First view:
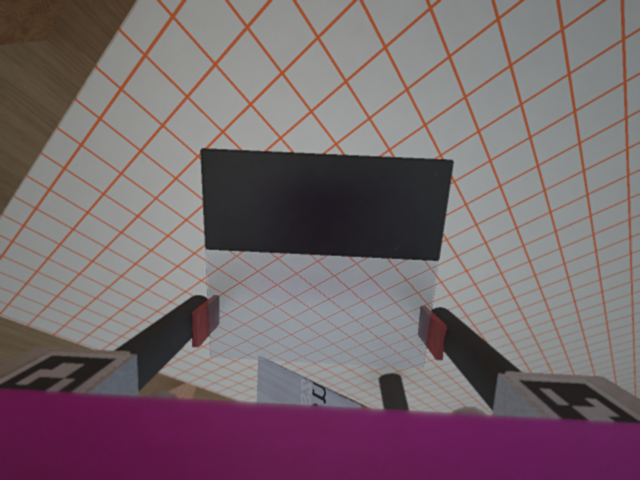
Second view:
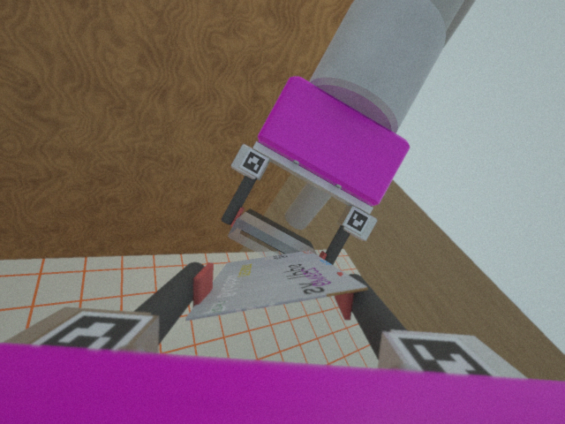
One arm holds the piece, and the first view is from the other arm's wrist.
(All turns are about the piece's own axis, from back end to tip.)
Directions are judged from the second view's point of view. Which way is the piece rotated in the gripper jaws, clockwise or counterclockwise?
counterclockwise
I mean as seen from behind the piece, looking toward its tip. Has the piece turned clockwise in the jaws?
no
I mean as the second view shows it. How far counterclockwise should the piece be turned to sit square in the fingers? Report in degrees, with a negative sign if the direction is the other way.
-12
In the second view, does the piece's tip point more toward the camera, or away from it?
away
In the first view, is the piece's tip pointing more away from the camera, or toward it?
toward
